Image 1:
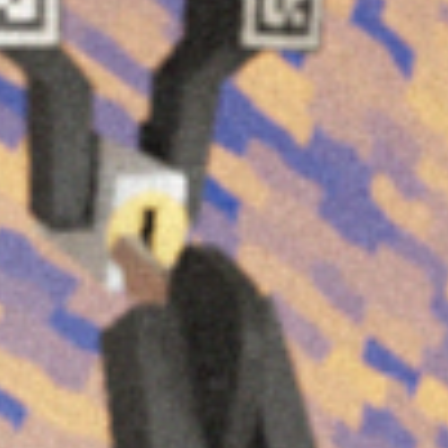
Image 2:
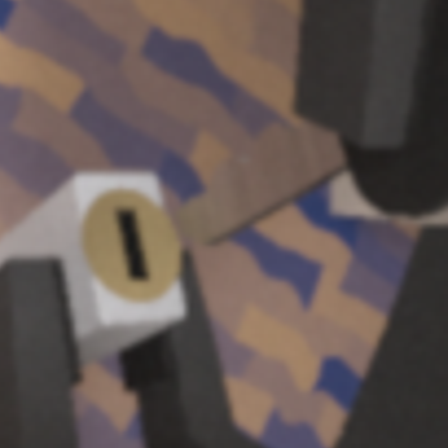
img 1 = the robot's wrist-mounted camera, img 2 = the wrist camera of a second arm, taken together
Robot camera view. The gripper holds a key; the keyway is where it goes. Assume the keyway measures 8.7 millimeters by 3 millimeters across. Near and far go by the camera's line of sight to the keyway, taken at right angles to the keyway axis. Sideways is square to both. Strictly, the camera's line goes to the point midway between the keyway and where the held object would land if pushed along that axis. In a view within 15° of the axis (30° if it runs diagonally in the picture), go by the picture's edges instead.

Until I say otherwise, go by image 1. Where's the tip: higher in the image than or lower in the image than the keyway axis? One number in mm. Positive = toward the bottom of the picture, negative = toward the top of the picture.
4.6
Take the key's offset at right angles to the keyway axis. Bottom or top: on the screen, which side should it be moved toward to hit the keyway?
top
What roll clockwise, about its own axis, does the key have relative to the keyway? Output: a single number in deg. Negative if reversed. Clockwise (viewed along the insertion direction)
0
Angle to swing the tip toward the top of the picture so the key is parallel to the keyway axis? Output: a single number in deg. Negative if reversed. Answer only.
-6
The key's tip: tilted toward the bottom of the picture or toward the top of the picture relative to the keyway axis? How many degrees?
6 degrees up
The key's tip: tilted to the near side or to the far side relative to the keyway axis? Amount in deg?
8 degrees to the far side
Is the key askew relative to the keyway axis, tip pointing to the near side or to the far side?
Far side
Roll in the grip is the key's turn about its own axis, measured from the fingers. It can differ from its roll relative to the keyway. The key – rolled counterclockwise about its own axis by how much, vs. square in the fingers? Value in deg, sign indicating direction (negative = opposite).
0
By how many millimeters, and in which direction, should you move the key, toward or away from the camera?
4.7 mm away from the camera
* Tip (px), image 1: [117, 251]
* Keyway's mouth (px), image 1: [147, 233]
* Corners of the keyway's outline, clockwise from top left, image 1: [141, 206], [158, 205], [152, 260], [135, 261]
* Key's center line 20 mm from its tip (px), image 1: [161, 302]
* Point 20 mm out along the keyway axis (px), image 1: [215, 278]
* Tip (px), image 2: [184, 222]
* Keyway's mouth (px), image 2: [132, 244]
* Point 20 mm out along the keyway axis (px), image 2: [229, 175]
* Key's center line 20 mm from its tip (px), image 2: [306, 148]
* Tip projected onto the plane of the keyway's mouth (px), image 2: [172, 230]
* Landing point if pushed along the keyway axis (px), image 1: [110, 245]
